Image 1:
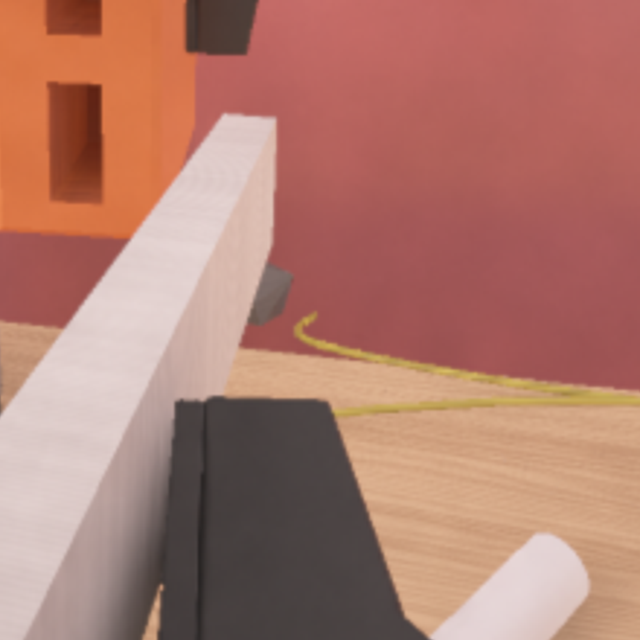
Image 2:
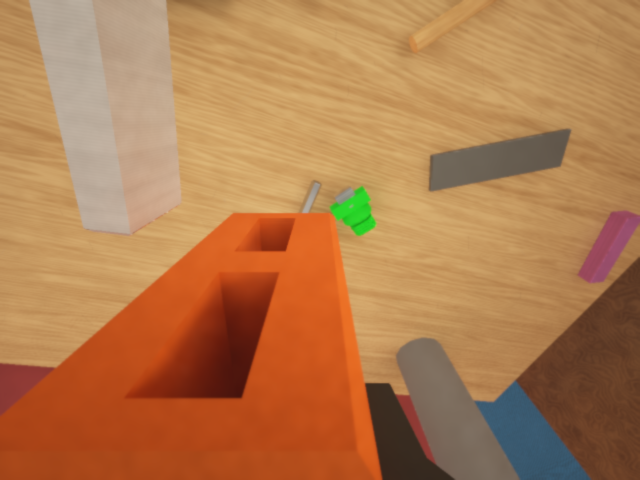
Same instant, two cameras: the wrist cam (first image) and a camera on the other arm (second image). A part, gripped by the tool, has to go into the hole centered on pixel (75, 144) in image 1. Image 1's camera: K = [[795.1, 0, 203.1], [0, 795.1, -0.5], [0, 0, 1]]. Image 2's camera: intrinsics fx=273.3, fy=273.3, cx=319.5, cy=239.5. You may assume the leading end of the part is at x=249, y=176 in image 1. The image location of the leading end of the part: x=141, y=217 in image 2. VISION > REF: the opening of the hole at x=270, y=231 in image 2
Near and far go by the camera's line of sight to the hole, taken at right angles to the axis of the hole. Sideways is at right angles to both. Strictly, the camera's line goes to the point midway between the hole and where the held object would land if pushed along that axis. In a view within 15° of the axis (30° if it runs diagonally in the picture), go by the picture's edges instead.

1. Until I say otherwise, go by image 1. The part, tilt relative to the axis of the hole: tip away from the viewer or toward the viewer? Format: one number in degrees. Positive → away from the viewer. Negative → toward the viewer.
1
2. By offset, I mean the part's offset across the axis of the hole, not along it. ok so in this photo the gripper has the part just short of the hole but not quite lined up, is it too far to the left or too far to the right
too far to the right
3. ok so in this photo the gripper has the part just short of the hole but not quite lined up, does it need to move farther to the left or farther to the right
farther to the left
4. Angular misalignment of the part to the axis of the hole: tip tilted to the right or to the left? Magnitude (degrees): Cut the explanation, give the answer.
right, 8 degrees
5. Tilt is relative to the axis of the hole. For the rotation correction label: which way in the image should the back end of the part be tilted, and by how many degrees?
Right, 8°
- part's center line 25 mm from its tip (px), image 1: x=199, y=279
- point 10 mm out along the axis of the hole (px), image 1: x=51, y=179
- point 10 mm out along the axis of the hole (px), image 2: x=265, y=162
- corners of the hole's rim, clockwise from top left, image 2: x=259, y=218, x=295, y=218, x=285, y=251, x=234, y=251
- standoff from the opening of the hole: 1.6 mm
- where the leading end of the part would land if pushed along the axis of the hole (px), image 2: x=143, y=227
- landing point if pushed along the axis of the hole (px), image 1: x=249, y=170
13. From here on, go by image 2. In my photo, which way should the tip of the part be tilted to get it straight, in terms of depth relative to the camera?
Toward the camera
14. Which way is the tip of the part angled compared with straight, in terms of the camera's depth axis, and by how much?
Away from the camera, 6°
